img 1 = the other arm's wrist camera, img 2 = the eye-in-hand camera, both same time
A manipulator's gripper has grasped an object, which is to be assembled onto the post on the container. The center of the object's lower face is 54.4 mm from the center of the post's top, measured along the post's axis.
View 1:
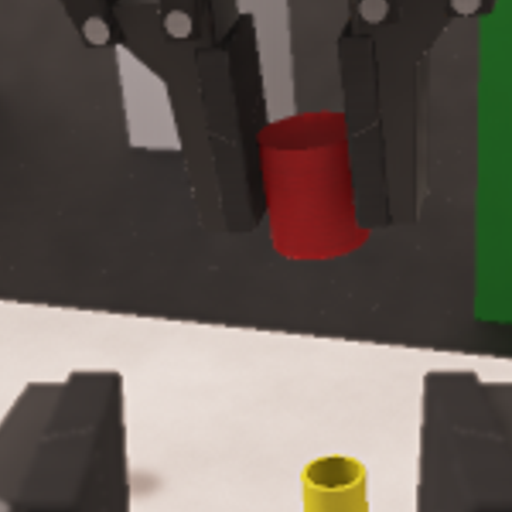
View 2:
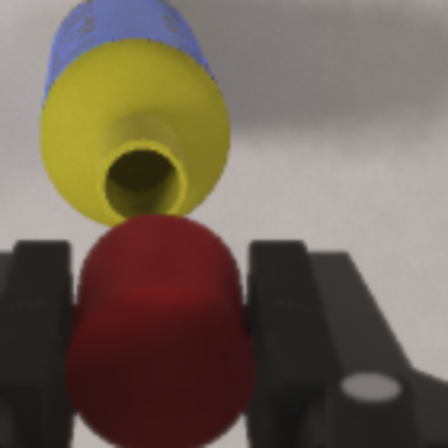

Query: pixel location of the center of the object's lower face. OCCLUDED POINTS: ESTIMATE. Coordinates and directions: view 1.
[321, 238]

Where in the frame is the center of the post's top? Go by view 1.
[333, 472]

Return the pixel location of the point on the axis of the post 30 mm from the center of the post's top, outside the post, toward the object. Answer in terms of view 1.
[326, 353]

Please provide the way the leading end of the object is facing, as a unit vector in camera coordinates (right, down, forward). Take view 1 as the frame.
[0.14, 0.80, 0.58]

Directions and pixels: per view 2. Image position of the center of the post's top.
[142, 186]

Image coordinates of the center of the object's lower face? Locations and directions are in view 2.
[160, 291]

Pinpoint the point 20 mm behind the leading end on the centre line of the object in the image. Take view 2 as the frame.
[160, 365]

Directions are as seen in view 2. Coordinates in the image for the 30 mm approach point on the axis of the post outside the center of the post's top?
[151, 246]

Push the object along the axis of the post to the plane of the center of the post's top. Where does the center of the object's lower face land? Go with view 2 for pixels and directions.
[141, 169]

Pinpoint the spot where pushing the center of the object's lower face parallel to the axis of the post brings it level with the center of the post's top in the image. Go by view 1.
[335, 465]

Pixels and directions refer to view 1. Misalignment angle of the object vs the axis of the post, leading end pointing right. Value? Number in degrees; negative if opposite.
3

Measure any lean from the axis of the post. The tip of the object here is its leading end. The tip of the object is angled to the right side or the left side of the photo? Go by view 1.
It is angled to the right side.

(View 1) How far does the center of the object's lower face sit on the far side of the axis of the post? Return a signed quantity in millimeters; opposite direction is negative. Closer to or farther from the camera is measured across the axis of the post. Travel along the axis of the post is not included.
2.6

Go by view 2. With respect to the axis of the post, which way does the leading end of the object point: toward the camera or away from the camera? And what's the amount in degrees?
Toward, 2°
